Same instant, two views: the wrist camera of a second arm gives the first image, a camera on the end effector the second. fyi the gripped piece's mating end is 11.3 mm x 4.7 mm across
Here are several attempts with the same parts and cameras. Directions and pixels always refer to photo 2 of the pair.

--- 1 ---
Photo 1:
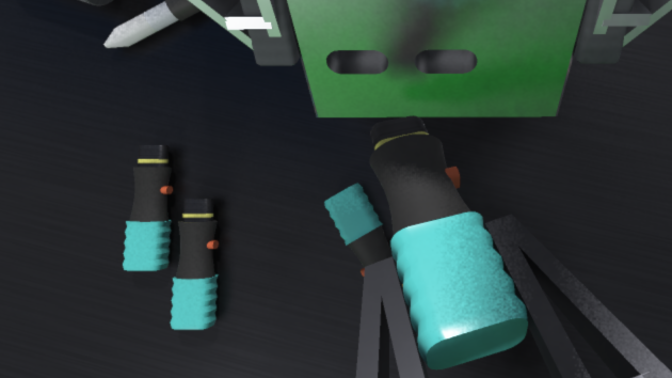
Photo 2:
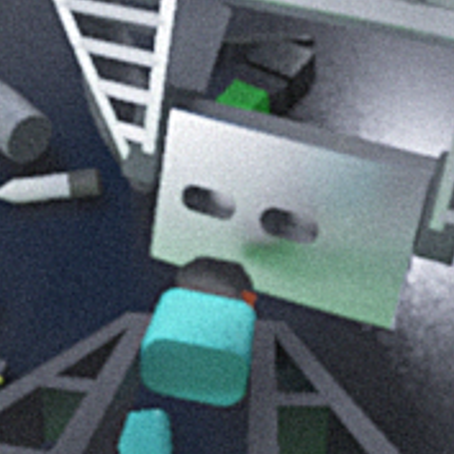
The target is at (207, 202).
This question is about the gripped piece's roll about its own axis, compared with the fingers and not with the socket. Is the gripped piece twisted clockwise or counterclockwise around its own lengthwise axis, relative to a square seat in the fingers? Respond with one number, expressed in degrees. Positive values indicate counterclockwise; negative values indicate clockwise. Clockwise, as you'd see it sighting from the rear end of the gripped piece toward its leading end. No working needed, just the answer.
-9

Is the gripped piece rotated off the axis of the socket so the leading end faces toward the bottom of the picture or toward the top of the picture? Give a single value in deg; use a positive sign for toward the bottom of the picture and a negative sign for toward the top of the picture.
4
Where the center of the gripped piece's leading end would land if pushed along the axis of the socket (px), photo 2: (235, 253)
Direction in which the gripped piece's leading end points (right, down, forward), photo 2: [0.00, -0.06, 1.00]
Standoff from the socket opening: 9.6 mm

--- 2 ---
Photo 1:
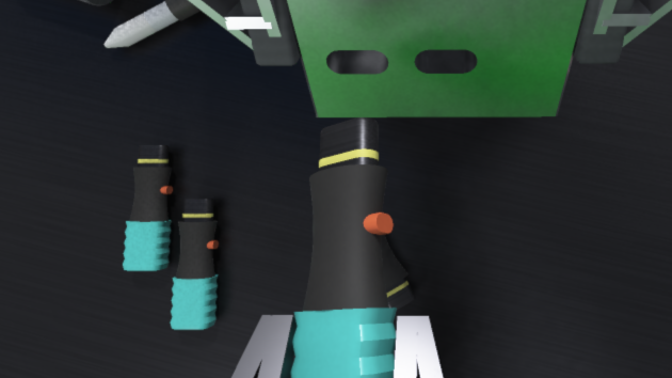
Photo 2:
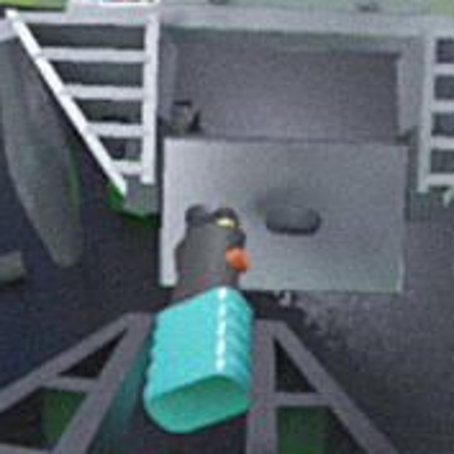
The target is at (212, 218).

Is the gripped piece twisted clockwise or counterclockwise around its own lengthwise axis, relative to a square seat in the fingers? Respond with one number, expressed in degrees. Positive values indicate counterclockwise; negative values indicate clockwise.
31

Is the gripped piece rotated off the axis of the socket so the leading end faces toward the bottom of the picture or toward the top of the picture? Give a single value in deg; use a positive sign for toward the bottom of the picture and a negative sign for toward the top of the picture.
-21
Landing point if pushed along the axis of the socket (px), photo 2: (218, 204)
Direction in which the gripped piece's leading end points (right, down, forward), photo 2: [-0.03, -0.38, 0.92]
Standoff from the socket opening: 21.2 mm

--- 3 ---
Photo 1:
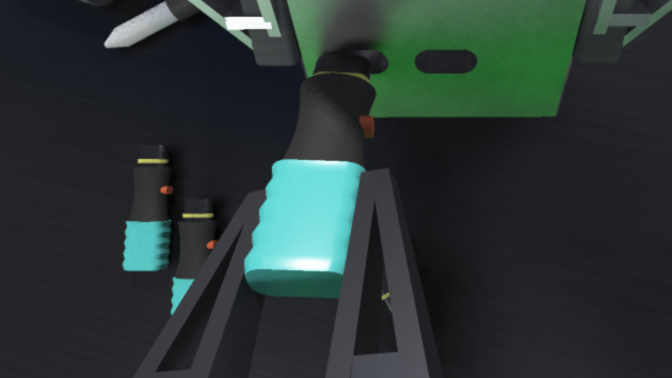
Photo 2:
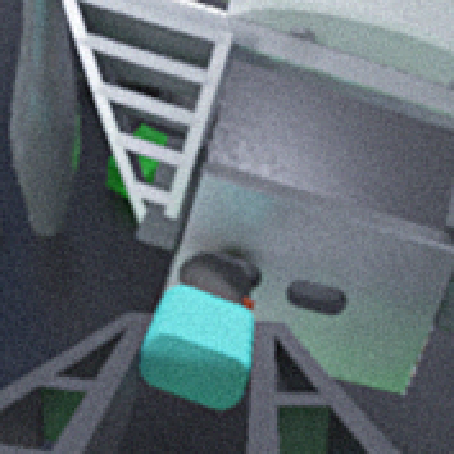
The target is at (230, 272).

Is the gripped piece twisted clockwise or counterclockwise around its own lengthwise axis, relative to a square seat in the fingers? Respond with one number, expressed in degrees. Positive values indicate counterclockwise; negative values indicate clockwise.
-19

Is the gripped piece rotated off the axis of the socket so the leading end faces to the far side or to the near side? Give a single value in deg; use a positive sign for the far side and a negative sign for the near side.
0
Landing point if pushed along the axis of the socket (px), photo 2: (218, 267)
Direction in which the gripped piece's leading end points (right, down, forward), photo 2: [0.00, -0.06, 1.00]
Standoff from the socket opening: 0.5 mm

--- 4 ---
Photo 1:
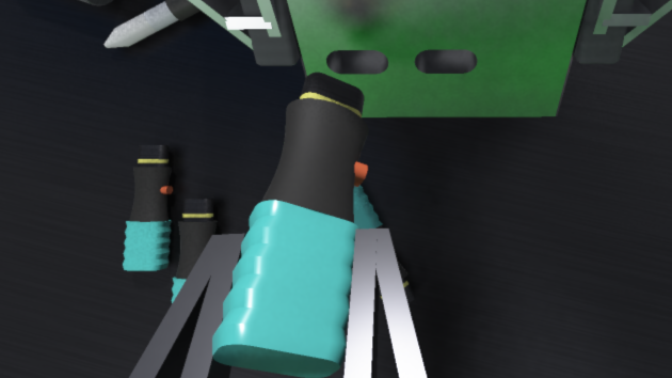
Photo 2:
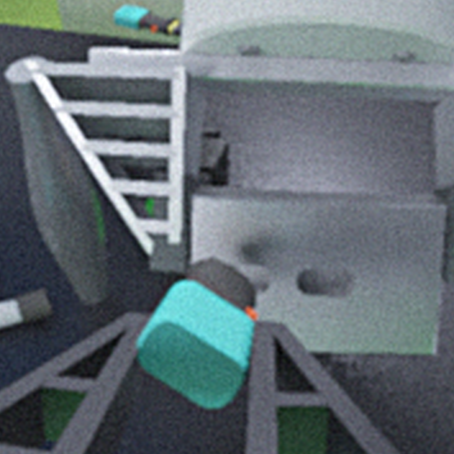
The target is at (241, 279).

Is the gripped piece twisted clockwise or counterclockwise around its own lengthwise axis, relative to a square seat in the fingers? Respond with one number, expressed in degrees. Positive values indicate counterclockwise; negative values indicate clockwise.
-31

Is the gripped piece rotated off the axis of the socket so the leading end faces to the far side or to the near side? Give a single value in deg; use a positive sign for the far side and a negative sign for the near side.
0
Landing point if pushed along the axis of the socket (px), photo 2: (231, 263)
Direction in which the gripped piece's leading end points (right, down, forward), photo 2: [0.04, -0.01, 1.00]
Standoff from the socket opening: 11.6 mm

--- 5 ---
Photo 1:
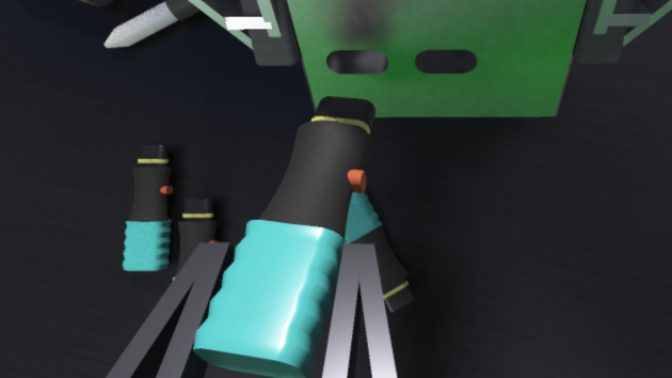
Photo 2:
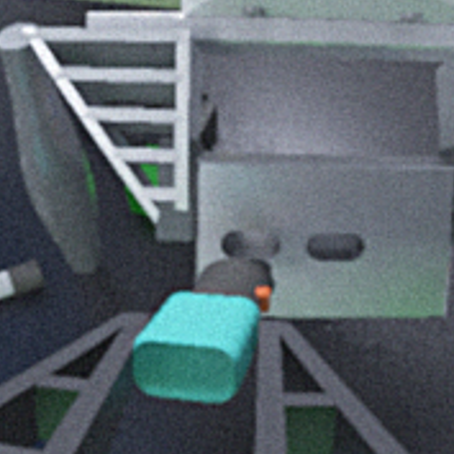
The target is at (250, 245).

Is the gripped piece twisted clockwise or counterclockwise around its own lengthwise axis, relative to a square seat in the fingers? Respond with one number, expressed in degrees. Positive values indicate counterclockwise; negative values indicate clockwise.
1

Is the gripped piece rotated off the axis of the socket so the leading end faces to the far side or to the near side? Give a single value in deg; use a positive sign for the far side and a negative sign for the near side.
-1
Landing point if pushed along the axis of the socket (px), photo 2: (246, 254)
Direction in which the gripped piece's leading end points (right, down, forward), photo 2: [0.14, -0.06, 0.99]
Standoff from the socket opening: 10.8 mm

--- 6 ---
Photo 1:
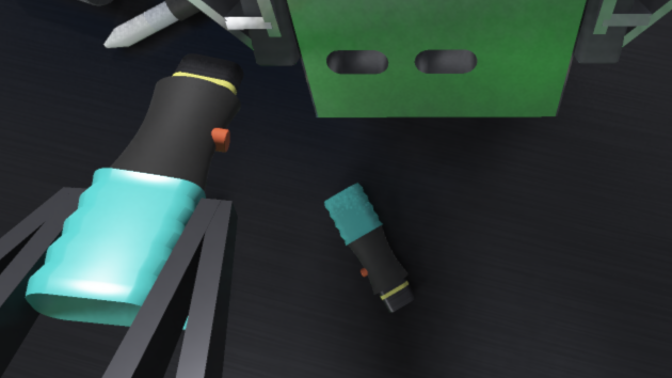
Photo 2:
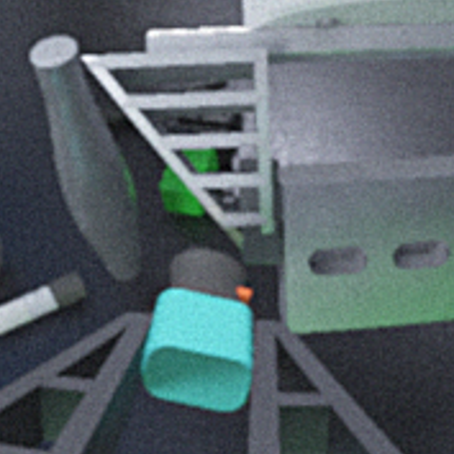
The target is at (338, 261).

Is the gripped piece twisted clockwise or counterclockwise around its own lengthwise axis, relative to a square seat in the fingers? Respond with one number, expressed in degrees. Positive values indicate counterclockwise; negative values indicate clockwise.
-12

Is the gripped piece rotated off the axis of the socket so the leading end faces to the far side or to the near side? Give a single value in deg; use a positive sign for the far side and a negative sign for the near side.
0
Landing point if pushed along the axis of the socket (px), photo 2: (211, 249)
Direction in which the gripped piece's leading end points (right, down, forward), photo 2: [-0.04, -0.13, 0.99]
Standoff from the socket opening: 6.0 mm
